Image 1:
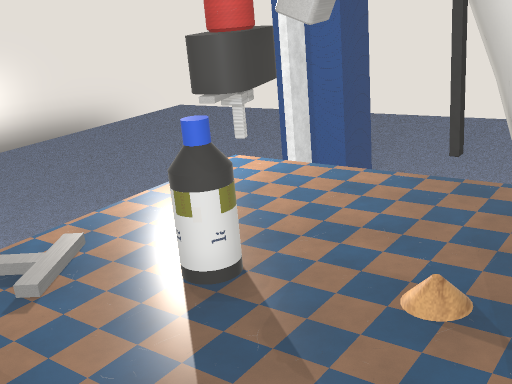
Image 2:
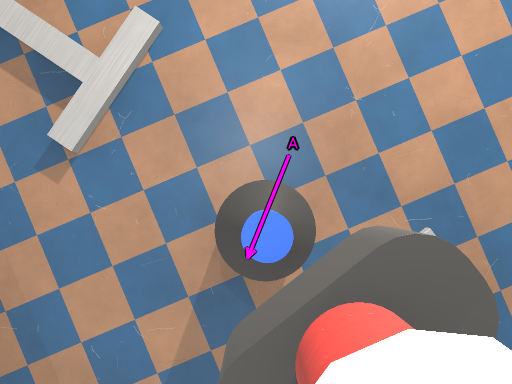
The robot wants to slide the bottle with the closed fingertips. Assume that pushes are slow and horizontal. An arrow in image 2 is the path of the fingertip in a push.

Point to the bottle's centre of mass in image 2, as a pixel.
(263, 226)

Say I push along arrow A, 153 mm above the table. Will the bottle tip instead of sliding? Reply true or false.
true
